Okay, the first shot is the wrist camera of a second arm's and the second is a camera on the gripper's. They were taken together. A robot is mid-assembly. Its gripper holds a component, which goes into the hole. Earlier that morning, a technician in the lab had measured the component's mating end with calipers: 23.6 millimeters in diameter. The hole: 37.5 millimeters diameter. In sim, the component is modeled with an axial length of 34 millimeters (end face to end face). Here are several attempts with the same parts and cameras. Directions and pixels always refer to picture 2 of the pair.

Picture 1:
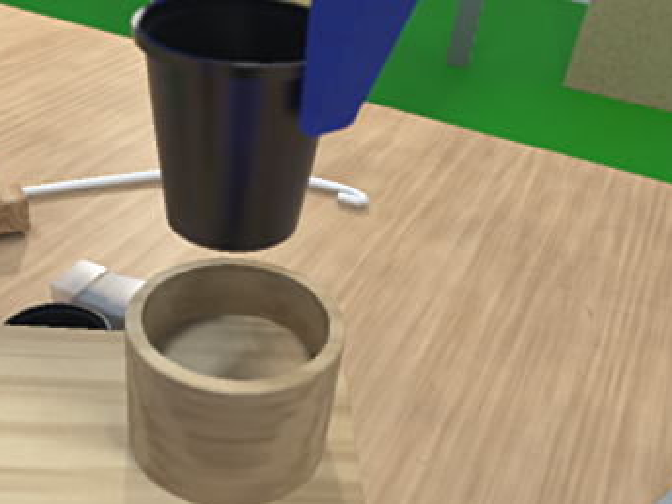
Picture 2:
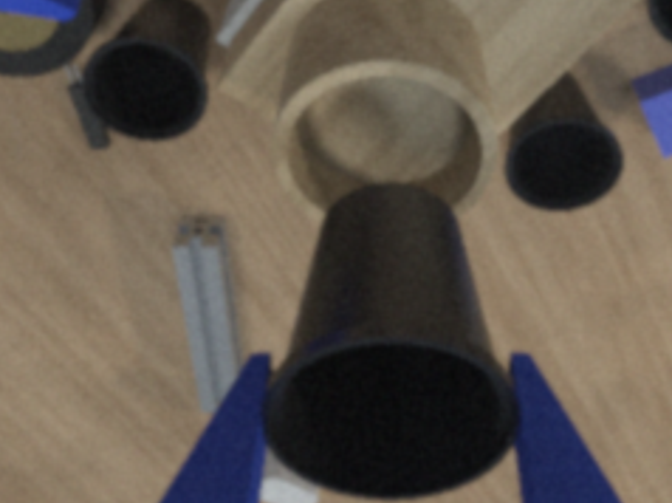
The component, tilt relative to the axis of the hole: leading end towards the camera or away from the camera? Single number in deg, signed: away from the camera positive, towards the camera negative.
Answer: 0
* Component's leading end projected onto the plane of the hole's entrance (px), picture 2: (390, 149)

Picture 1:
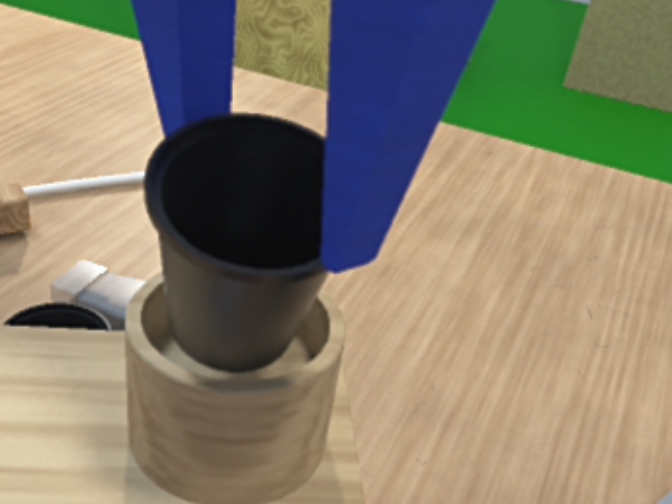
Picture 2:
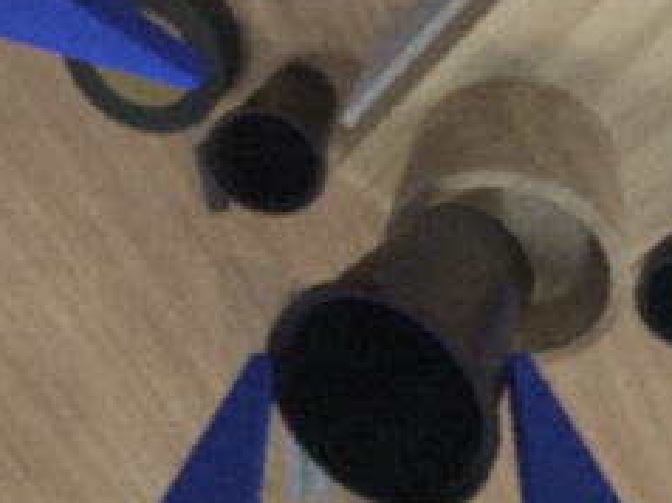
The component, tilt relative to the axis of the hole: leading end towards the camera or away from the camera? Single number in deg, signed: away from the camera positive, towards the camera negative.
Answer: 6
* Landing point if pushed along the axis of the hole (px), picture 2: (468, 244)
